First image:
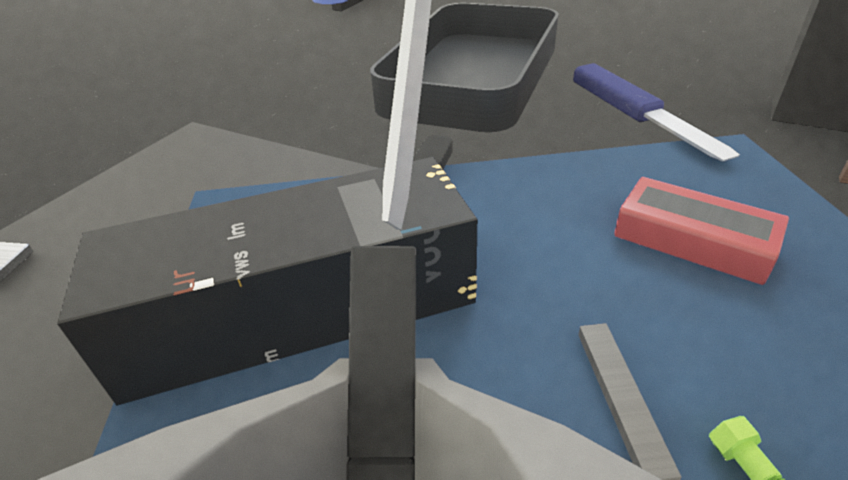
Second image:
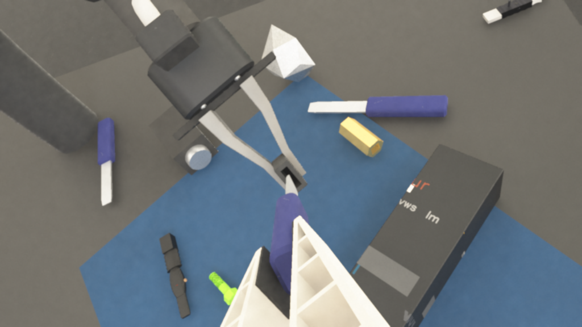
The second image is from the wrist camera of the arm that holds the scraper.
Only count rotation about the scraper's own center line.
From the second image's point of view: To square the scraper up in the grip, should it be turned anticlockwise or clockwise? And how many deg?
15.4° anticlockwise
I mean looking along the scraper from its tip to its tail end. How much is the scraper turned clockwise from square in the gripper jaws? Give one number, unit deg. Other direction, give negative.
-15.4
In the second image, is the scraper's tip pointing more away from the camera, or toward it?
away
